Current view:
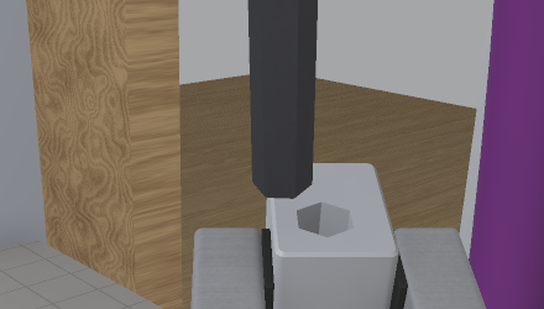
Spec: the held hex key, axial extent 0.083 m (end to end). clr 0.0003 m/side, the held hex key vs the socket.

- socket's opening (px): (324, 219)
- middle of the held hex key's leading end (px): (282, 186)
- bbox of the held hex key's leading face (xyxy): [257, 174, 306, 198]
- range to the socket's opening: 13.9 cm
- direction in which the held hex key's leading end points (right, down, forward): [0.04, 0.78, 0.62]
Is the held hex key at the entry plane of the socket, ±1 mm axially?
no
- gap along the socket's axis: 7 mm
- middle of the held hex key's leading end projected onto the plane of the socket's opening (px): (280, 220)
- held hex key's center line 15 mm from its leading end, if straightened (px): (286, 102)
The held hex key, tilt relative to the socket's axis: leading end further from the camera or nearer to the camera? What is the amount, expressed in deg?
0.4 degrees nearer
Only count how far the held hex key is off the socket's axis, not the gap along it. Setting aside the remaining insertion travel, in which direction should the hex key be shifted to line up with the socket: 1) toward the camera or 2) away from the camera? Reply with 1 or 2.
2
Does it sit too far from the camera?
No.
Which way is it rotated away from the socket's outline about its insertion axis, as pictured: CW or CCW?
CCW
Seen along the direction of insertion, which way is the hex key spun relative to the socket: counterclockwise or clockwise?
It's spun counterclockwise.
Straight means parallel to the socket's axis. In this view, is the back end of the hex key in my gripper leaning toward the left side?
Yes
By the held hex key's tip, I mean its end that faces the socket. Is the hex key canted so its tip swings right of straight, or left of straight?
Right
